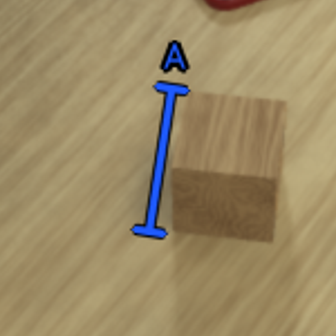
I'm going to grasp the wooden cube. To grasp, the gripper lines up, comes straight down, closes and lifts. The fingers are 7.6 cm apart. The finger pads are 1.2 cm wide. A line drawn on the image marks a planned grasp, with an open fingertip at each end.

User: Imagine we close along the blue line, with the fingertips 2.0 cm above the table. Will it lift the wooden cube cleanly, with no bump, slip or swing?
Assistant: No
